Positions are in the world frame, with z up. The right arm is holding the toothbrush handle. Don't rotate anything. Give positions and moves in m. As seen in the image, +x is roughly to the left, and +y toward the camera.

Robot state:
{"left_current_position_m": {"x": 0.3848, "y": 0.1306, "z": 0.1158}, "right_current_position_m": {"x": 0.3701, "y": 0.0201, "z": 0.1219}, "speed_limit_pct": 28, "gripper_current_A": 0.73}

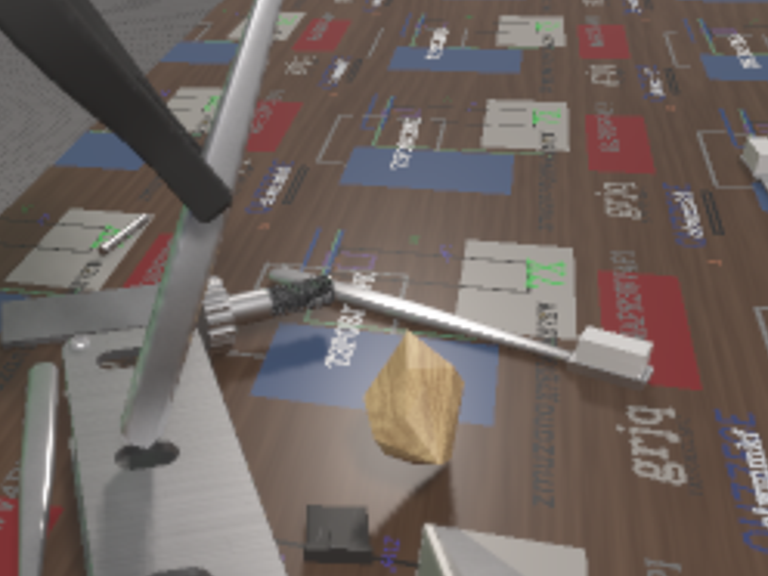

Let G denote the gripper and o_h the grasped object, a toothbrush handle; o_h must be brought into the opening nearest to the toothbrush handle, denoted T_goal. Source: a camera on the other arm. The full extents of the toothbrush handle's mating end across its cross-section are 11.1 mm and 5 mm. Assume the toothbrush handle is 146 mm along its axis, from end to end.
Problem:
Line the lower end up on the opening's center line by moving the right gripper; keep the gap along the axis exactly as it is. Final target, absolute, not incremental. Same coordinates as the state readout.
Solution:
{"x": 0.3679, "y": 0.0194, "z": 0.1219}

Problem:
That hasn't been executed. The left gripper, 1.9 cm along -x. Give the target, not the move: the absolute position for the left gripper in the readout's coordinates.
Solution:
{"x": 0.3658, "y": 0.1306, "z": 0.1158}

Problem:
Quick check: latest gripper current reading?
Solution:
0.73 A
